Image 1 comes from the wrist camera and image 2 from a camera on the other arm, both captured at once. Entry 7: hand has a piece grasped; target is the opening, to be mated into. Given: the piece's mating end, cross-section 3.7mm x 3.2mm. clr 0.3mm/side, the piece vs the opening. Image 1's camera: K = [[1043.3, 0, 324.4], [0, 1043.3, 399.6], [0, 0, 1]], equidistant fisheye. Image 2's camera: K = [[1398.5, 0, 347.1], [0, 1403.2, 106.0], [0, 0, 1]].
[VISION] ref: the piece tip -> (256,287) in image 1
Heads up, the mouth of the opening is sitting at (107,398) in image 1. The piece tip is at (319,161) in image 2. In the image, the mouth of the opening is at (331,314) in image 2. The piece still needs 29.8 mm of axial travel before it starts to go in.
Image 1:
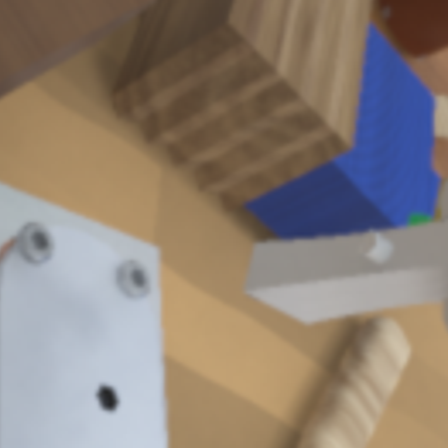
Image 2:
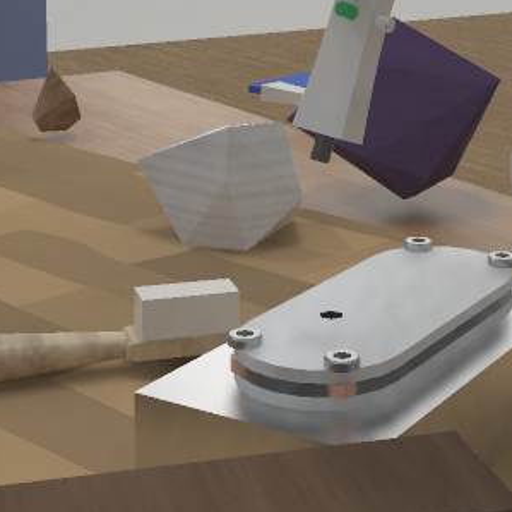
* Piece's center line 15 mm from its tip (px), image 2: (342,77)
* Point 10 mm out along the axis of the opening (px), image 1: (155,378)
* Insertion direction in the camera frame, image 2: [-0.02, 0.98, 0.20]

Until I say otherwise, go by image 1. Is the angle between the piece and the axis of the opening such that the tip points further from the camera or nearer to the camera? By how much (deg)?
15.1 degrees further
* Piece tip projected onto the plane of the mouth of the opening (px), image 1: (102,357)
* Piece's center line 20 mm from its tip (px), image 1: (371,271)
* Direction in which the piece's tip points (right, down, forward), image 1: [-0.70, 0.01, 0.72]

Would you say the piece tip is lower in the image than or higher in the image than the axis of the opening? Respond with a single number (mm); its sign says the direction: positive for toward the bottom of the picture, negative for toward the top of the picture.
-5.7
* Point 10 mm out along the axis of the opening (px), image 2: (332,261)

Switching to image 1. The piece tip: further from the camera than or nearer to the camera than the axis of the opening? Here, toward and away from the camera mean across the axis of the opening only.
Further

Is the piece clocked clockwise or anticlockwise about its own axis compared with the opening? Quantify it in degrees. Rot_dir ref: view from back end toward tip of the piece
Unclear from this view: probably between 20.0 degrees clockwise and 12.0 degrees anticlockwise. A closer look or another angle would help.

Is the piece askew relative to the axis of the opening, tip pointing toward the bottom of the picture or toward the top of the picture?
Up
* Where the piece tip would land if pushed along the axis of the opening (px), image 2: (317,325)
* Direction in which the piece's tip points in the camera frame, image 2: [-0.27, 0.96, 0.00]

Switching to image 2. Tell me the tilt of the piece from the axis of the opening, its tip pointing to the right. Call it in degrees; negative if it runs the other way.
-14.9

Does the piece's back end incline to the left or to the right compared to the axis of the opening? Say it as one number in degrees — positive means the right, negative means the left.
14.9

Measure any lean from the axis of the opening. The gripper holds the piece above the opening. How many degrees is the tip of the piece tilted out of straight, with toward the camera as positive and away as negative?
+11.3°

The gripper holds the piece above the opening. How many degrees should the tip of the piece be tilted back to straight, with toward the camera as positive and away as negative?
-11.3°
